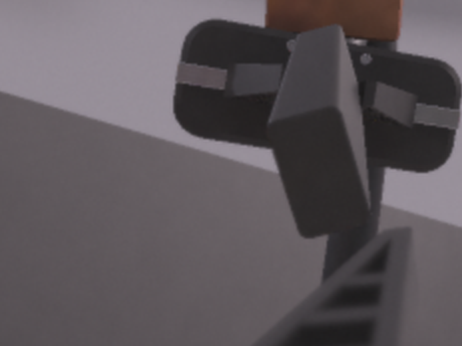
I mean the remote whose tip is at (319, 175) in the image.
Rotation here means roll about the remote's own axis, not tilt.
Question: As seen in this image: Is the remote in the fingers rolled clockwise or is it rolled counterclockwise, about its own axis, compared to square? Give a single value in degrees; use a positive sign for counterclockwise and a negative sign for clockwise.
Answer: 25
